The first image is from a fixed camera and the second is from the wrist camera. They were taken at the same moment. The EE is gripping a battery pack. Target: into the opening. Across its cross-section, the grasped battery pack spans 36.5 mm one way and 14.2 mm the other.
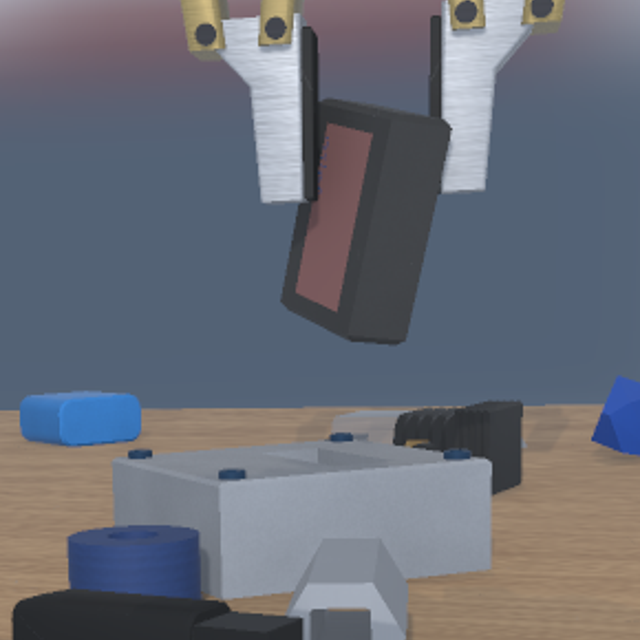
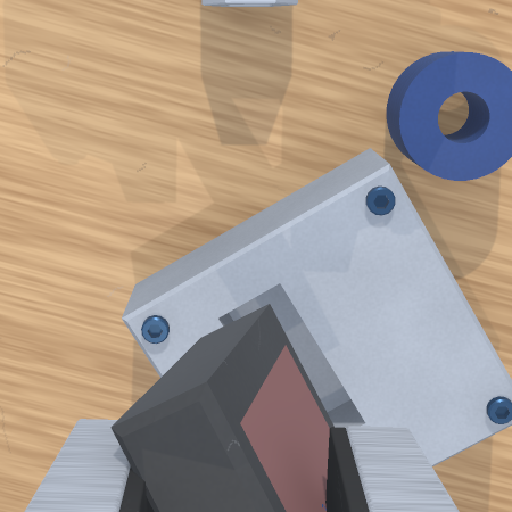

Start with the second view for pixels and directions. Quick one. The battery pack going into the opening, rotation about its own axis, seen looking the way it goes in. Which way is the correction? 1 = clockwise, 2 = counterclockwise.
2

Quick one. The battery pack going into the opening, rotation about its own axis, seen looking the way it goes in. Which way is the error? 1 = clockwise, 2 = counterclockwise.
1

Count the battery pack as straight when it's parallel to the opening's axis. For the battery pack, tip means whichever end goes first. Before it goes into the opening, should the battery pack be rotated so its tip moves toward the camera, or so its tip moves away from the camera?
It should be rotated so its tip moves toward the camera.

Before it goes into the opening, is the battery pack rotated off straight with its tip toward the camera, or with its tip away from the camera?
It's rotated with its tip away from the camera.
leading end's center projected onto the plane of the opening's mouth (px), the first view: (340, 459)

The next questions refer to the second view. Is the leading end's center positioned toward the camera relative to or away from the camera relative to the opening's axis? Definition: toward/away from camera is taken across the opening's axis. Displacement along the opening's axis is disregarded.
toward

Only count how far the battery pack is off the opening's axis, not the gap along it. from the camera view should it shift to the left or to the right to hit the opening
to the right

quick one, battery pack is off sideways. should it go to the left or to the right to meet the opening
to the right

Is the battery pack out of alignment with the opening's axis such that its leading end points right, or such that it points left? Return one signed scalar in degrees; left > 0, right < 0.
-11.2

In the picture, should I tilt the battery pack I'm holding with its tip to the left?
Yes
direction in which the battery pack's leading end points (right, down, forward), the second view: [0.22, -0.09, 0.97]
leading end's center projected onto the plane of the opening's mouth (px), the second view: (275, 345)
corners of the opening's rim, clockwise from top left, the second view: (218, 318), (280, 283), (365, 423), (305, 455)
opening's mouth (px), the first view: (325, 456)
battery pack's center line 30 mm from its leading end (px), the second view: (251, 480)
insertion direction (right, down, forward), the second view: [0.01, -0.20, 0.98]
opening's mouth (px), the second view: (292, 371)
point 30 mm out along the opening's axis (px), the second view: (304, 439)
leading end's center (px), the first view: (339, 326)
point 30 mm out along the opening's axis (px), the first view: (324, 326)
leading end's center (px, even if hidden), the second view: (284, 408)

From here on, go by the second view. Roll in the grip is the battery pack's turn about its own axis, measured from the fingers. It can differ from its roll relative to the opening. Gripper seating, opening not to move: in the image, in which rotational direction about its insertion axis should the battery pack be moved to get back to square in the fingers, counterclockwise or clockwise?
Clockwise
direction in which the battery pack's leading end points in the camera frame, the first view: [-0.14, 0.92, 0.37]

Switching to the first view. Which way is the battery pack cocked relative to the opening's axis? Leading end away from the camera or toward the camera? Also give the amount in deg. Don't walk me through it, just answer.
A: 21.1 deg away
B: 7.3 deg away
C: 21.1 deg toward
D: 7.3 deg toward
B
